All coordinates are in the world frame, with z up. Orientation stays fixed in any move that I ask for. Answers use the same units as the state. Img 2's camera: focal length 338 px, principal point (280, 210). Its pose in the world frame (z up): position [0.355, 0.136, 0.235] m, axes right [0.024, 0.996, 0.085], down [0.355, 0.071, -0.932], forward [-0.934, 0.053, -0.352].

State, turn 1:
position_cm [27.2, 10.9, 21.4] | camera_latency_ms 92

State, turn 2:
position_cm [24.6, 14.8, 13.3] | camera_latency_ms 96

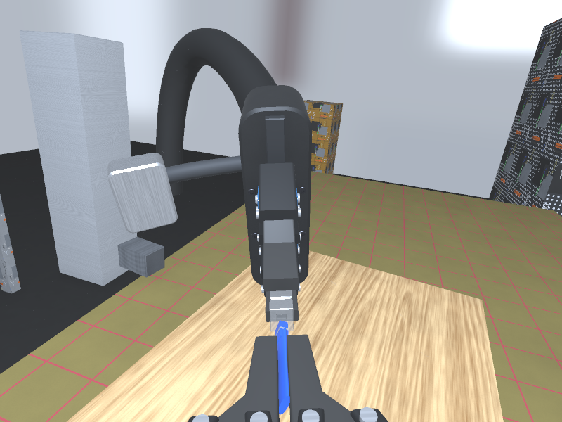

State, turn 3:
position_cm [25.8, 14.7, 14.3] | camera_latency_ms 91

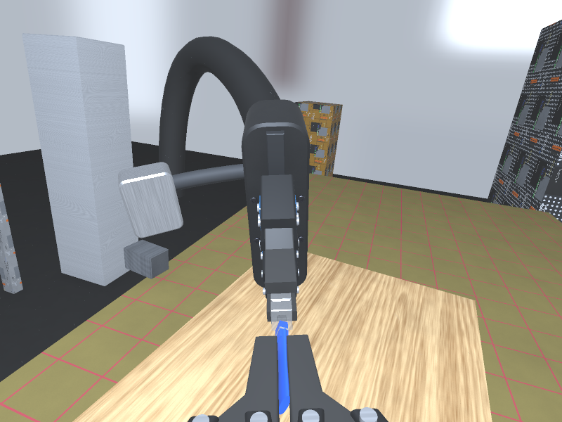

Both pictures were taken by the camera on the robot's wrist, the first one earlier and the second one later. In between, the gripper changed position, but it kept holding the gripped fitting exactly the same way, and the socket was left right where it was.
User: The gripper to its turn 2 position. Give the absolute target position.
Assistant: [24.6, 14.8, 13.3]
